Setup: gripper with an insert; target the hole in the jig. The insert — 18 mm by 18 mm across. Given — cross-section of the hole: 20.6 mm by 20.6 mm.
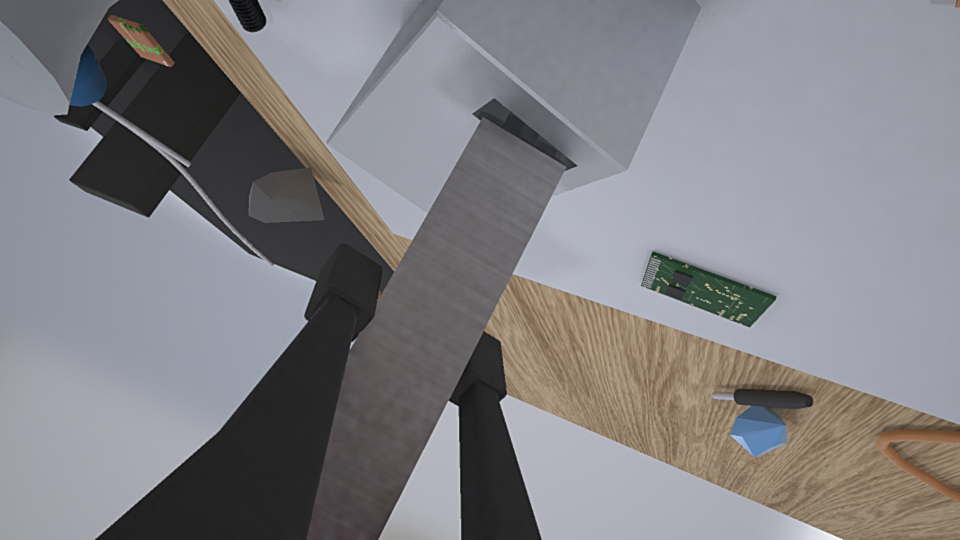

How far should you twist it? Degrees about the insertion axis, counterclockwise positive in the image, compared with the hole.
-15

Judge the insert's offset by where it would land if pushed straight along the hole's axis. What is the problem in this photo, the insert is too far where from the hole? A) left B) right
B

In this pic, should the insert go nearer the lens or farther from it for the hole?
Nearer

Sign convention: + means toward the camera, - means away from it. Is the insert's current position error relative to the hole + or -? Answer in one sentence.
The error is -.
